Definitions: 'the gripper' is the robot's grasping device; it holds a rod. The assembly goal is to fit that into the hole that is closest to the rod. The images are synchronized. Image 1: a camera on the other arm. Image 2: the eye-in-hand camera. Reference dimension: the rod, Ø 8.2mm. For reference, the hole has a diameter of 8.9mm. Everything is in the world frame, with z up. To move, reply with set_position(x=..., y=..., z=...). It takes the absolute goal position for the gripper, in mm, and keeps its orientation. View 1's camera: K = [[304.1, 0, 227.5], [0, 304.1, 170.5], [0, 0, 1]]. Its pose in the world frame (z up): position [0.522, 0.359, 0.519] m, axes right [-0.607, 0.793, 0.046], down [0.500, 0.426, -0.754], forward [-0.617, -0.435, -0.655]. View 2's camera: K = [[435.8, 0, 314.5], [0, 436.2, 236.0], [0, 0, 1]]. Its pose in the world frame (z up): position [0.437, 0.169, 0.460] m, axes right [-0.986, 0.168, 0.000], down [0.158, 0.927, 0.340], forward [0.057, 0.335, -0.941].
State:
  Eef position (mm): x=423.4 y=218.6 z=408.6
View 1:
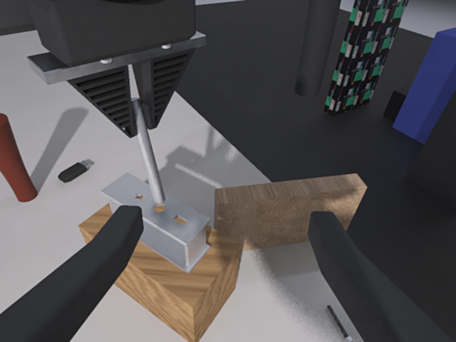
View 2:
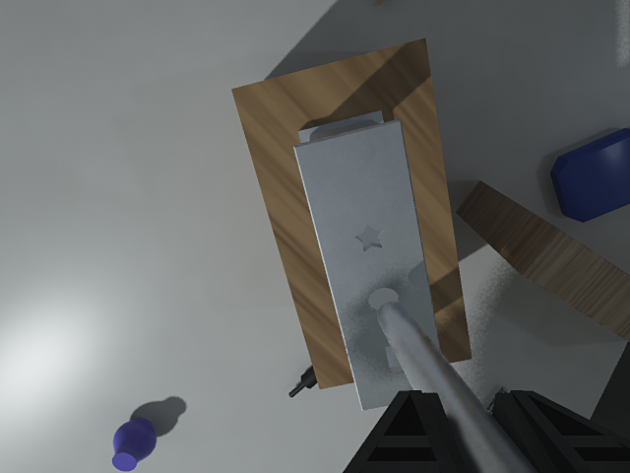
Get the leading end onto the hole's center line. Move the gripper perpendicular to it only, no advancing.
set_position(x=424.4, y=218.0, z=408.6)
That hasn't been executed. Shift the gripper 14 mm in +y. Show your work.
Now at x=423.4 y=218.6 z=408.6
Move by x=0.0 y=14.0 z=0.0
x: 423.4 + 0.0 = 423.4
y: 218.6 + 14.0 = 232.6
z: 408.6 + 0.0 = 408.6
=> set_position(x=423.4, y=232.6, z=408.6)
